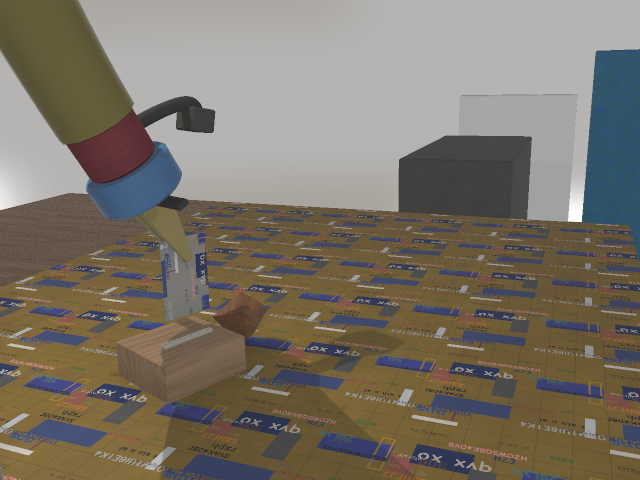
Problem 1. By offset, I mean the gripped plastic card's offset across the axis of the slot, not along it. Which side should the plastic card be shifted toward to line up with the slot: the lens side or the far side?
the lens side
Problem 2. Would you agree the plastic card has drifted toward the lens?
No
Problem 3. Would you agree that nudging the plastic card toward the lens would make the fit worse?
No
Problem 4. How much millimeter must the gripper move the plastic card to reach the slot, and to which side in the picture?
2.6 mm to the left
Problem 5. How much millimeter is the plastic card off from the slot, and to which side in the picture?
2.6 mm to the right
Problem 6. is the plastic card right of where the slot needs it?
yes
